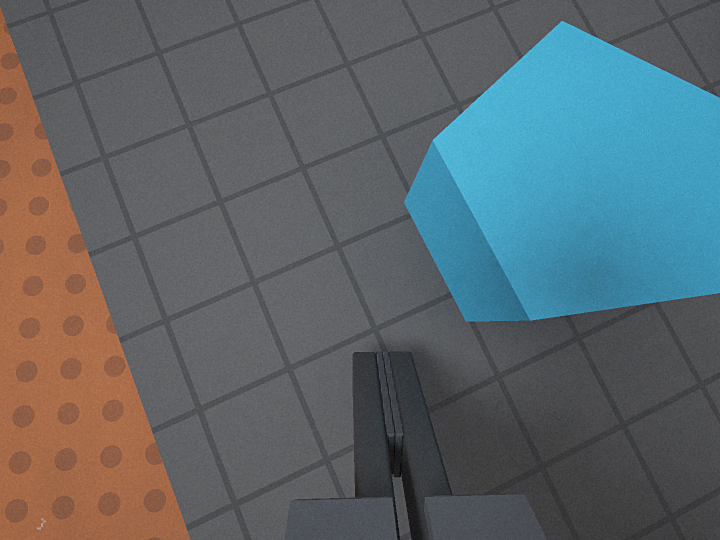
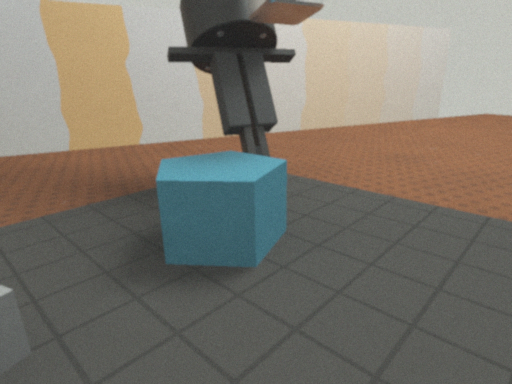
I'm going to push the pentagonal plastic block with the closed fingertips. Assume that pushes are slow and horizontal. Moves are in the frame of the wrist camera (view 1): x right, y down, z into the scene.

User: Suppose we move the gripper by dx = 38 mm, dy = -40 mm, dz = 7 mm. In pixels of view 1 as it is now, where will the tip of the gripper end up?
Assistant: (499, 238)

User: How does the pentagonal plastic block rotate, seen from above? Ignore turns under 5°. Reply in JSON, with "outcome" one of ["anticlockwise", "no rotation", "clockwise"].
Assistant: {"outcome": "no rotation"}
